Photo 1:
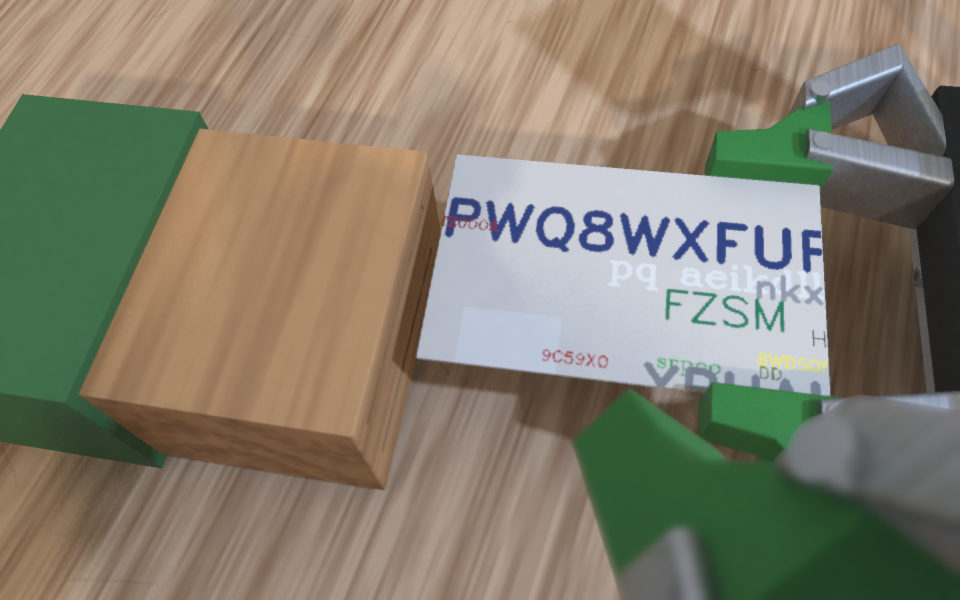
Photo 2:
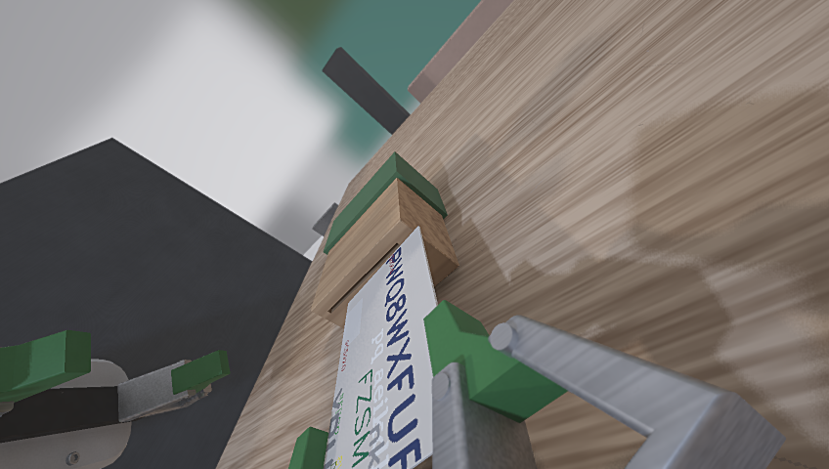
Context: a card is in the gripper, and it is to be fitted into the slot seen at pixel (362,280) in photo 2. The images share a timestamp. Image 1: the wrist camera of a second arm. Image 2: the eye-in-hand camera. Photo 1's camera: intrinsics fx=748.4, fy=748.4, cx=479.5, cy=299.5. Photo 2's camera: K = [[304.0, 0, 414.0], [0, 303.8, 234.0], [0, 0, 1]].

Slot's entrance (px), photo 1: (397, 306)
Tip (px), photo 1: (437, 250)
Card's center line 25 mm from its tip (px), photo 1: (545, 261)
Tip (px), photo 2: (381, 267)
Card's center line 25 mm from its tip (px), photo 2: (381, 303)
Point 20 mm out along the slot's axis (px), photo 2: (358, 308)
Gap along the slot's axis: 6.0 mm
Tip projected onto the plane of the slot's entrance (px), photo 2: (382, 259)
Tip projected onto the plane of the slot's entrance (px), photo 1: (412, 247)
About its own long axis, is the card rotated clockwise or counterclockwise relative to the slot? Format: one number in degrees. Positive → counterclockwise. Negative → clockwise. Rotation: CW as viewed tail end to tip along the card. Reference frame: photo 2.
3
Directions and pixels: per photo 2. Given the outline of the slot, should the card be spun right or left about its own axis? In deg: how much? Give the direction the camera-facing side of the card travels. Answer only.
3° right
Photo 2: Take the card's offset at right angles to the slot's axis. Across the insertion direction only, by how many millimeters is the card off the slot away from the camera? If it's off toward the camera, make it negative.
-13.0 mm
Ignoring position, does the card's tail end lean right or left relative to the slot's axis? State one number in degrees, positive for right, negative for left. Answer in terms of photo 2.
1
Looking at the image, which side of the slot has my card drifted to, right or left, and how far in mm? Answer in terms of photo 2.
Right, 9.1 mm
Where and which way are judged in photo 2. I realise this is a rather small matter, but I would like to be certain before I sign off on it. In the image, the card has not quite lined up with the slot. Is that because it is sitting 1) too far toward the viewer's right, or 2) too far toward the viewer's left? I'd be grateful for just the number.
1
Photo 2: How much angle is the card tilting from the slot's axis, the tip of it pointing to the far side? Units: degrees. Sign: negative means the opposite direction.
1
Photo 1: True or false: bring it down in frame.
True
